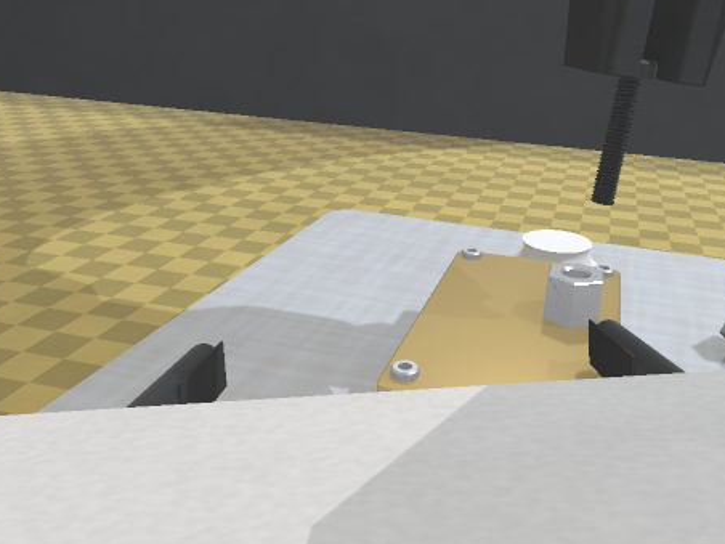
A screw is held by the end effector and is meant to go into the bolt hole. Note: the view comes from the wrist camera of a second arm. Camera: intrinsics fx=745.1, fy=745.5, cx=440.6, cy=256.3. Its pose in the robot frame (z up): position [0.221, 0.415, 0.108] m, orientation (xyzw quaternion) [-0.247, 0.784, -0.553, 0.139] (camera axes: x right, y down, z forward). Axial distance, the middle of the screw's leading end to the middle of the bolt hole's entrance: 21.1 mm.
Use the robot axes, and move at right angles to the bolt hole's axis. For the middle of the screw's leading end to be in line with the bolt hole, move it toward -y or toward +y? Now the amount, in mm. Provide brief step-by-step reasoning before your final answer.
Move to the right ≈ -4.1 mm, along [-0.94, -0.34, 0.00]
Move further from the camera ≈ 4.6 mm, along [0.34, -0.94, 0.00]
y: -4.1 × -0.34 + 4.6 × -0.94 = -2.9 mm
Answer: 2.9 mm -y
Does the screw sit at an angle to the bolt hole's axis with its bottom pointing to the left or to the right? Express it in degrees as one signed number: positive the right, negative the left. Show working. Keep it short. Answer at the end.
Bottom at (602, 202)
20 mm back along its center line: (619, 122)
If it were straight, that would be at (612, 121)
The difference has a component of 6.9 px to the right
At about 4.27 px/mm, that's 6.9 / 4.27 = 1.6 mm
Its back end leans asin(1.6 / 20) = 5° that way, so its bottom points to the left
Answer: -5
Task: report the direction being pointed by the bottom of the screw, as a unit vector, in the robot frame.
[0.06, 0.08, -1.00]
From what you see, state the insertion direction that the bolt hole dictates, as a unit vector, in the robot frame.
[0.00, 0.00, -1.00]
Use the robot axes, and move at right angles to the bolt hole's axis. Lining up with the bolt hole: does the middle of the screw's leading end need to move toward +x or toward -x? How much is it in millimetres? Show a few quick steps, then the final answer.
Move to the right ≈ -4.1 mm, along [-0.94, -0.34, 0.00]
Move further from the camera ≈ 4.6 mm, along [0.34, -0.94, 0.00]
x: -4.1 × -0.94 + 4.6 × 0.34 = 5.4 mm
Answer: 5.4 mm +x
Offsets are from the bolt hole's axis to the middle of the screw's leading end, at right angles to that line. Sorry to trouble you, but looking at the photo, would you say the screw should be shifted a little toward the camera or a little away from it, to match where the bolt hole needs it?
away
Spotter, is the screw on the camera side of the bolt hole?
Yes
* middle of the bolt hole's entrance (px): (576, 272)
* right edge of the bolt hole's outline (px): (589, 274)
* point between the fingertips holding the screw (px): (634, 76)
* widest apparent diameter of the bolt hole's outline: 27 px
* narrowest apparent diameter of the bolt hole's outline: 9 px
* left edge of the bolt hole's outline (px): (562, 270)
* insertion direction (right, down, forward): [-0.05, 0.93, 0.35]
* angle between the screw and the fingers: 0°
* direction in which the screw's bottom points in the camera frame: [-0.15, 0.94, 0.31]
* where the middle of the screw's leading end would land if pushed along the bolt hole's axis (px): (591, 281)
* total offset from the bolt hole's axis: 6.2 mm
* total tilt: 6°
